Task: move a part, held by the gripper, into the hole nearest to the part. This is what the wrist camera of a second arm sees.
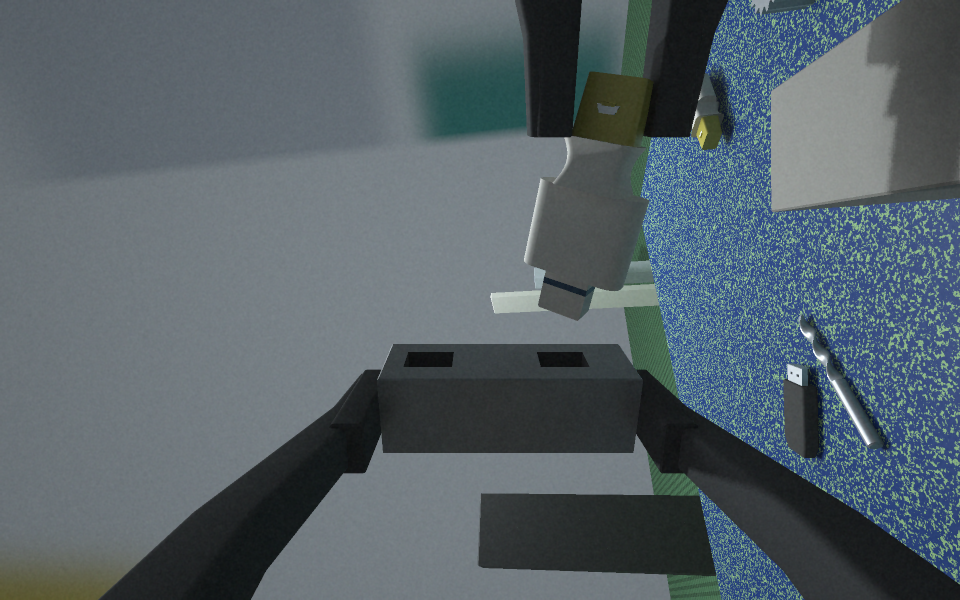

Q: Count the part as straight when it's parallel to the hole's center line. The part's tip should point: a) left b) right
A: b
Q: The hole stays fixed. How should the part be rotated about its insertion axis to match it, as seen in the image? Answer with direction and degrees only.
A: counterclockwise 31 degrees
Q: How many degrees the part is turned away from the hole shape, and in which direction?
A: 31° clockwise
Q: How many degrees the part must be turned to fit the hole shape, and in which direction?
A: 31° counterclockwise
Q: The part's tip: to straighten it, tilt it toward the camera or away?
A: Toward, by 2°.
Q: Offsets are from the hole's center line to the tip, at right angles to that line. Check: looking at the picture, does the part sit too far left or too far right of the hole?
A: Too far left
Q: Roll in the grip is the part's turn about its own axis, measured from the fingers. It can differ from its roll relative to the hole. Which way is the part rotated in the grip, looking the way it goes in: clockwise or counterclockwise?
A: clockwise
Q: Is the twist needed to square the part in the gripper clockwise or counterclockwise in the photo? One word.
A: counterclockwise
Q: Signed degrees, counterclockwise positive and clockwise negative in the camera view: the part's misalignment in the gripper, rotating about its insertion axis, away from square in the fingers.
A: -31°
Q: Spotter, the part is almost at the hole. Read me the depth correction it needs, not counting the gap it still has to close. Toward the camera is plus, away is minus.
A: +3 mm
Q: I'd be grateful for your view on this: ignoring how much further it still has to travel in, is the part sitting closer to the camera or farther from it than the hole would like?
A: farther
